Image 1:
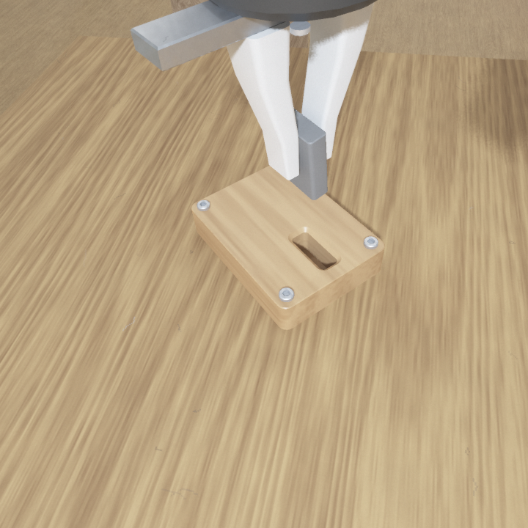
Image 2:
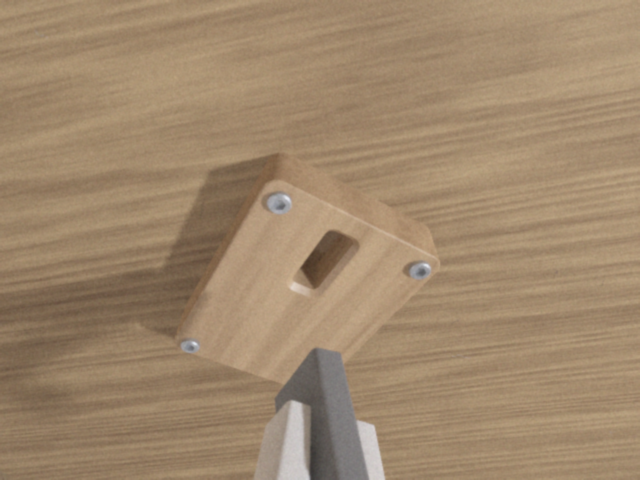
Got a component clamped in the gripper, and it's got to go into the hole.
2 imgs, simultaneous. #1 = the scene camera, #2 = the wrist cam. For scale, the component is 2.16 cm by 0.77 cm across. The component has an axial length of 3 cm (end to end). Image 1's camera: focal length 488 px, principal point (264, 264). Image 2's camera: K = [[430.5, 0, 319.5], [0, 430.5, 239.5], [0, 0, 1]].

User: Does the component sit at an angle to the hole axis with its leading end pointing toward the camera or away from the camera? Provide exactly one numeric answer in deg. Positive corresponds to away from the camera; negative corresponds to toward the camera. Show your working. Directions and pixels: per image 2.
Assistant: If it were straight, the component would be seen about 55° from end-on
It's seen about 56° from end-on
Its rear end leans 56 - 55 = 1° away from the camera, so its leading end points toward the camera
Answer: -1
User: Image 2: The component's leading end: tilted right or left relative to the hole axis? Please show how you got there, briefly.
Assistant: Leading end at (306, 376)
20 mm back along its center line: (318, 462)
If it were straight, that would be at (303, 462)
The difference has a component of 14.9 px right
At about 4.99 px/mm, that's 14.9 / 4.99 = 3.0 mm
Its rear end leans asin(3.0 / 20) = 9° that way, so its leading end points left
Answer: Left
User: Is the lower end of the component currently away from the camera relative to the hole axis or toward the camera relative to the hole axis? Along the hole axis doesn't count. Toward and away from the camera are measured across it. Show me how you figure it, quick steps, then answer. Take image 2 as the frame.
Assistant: Image 2: leading end at (306, 376), hole at (321, 265)
Image 1: leading end at (303, 181), hole at (314, 247)
Let g be the gap along the axis, d the offset away from image 2's camera, and s the offset to the right in image 2
s ≈ -3.5 mm
In image 2 it looks 26.3 mm out along the axis: 0.66 g + 0.75 d + 0.02 s = 26.3
In image 1 it looks -4.9 mm across the axis (right is positive): -0.93 d - 0.36 s = -4.9
Solving: g = 32.4 mm, d = 6.6 mm
Answer: Away
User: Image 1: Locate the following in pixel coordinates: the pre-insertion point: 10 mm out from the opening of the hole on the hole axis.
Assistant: (314, 231)
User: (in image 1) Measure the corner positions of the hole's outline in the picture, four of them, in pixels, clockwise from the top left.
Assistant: (290, 237), (305, 228), (339, 258), (322, 268)
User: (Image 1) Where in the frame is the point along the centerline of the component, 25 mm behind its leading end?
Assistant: (298, 132)
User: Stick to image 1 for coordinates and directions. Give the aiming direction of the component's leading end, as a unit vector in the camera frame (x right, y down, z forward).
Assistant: [0.13, 0.53, 0.84]
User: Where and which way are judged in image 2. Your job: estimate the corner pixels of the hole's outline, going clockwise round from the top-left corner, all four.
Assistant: (329, 232), (356, 244), (315, 295), (290, 284)
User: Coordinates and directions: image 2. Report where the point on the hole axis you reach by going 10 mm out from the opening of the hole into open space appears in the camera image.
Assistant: (321, 289)
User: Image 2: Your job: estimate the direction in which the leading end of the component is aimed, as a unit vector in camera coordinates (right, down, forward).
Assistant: [-0.15, -0.61, 0.78]
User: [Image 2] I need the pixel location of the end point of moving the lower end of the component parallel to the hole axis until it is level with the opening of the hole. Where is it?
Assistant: (309, 281)
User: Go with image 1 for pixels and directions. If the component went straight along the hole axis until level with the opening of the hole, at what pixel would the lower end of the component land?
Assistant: (303, 237)
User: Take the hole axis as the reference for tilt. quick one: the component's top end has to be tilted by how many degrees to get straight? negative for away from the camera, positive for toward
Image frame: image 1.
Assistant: -8°
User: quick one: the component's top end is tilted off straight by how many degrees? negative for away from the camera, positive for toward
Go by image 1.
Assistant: +8°
